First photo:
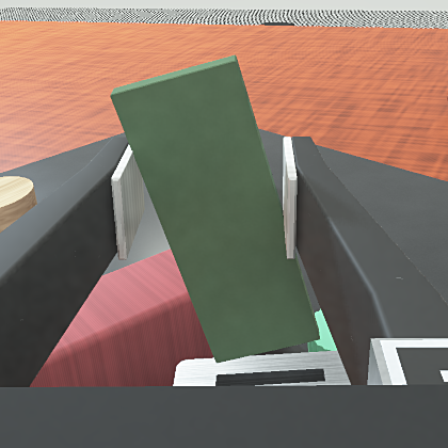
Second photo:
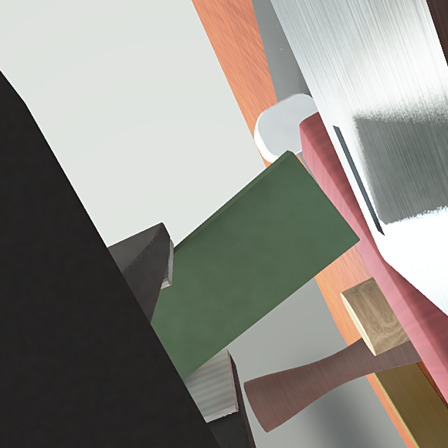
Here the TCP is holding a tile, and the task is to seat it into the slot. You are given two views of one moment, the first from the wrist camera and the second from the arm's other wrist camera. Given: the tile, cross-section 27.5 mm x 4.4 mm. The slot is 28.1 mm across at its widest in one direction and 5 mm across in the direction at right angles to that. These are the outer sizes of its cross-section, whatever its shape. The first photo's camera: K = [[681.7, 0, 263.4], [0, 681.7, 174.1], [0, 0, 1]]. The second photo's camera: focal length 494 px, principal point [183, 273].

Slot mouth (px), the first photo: [270, 377]
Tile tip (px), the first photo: [267, 346]
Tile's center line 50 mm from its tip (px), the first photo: [209, 179]
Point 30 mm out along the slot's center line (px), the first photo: [262, 277]
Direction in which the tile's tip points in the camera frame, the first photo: [0.27, 0.86, 0.43]
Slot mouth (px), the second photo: [359, 182]
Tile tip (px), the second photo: [325, 195]
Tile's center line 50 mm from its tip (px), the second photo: [166, 326]
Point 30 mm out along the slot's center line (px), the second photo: [241, 244]
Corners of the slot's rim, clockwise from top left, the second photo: [332, 124], [339, 127], [385, 237], [377, 230]
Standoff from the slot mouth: 7.6 mm
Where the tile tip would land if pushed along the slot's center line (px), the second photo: [355, 179]
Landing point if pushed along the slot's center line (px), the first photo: [269, 370]

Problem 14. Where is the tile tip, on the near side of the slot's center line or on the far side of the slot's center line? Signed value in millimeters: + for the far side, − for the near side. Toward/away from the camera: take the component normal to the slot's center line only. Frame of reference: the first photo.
3.1

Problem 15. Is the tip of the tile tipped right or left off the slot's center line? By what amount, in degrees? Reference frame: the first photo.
Right, 12 deg

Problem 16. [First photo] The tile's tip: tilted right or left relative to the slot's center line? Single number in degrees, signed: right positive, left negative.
12

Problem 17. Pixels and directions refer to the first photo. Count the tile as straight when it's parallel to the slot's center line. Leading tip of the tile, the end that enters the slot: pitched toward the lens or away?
Away

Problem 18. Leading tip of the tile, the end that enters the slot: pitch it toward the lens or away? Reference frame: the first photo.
Toward the lens

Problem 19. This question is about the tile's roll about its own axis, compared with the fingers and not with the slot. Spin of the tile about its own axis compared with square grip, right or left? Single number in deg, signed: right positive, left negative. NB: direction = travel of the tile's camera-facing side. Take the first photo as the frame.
1
